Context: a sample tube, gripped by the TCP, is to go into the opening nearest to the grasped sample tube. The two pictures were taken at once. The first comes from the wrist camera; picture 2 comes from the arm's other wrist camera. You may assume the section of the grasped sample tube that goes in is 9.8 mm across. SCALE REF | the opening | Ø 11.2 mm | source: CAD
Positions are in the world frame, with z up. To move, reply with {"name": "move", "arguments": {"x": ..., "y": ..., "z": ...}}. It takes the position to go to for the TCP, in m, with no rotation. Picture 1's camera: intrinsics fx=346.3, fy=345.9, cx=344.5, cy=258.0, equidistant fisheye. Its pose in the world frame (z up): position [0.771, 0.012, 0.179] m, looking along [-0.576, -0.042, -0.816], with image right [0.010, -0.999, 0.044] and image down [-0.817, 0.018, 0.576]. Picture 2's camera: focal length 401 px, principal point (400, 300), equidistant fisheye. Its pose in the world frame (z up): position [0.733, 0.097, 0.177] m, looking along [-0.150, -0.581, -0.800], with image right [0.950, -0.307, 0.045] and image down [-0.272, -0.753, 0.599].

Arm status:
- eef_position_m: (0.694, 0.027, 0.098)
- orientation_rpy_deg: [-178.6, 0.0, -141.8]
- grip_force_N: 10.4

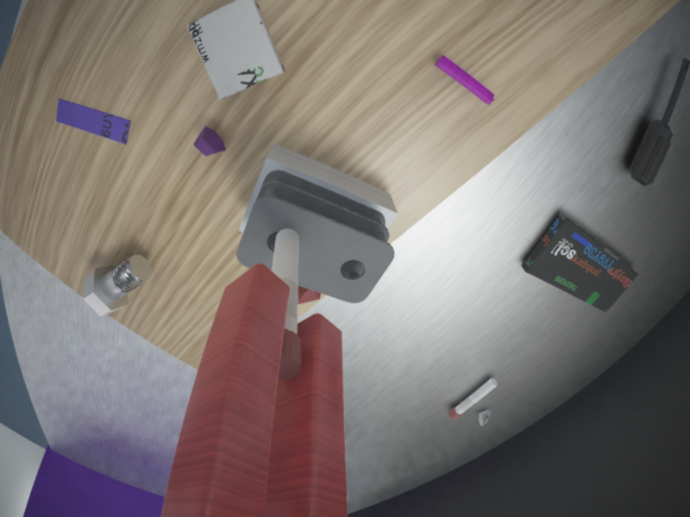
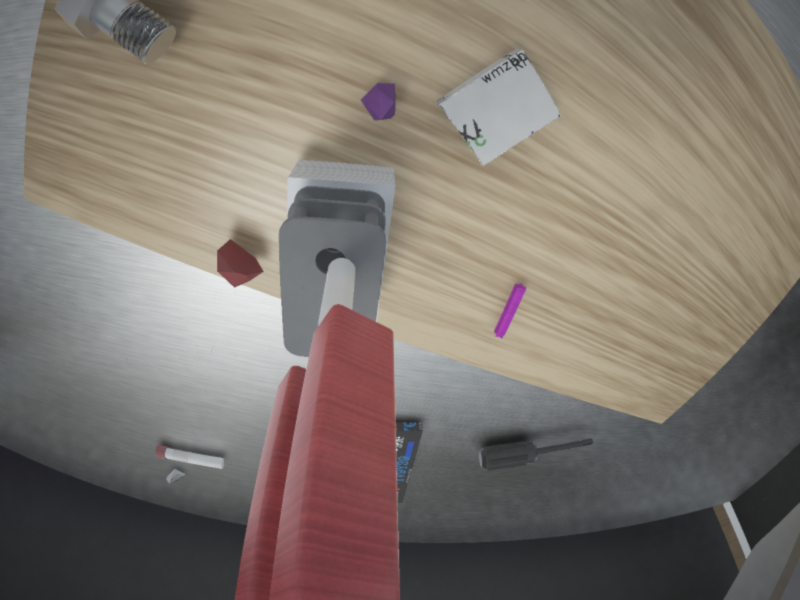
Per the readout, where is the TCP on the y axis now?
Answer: 0.027
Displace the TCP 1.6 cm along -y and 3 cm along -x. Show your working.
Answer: Now at (0.694, 0.027, 0.098)
Move by (-0.030, -0.016, 0.000)
x: 0.694 - 0.030 = 0.664
y: 0.027 - 0.016 = 0.011
z: 0.098 + 0.000 = 0.098
Answer: {"name": "move", "arguments": {"x": 0.664, "y": 0.011, "z": 0.098}}
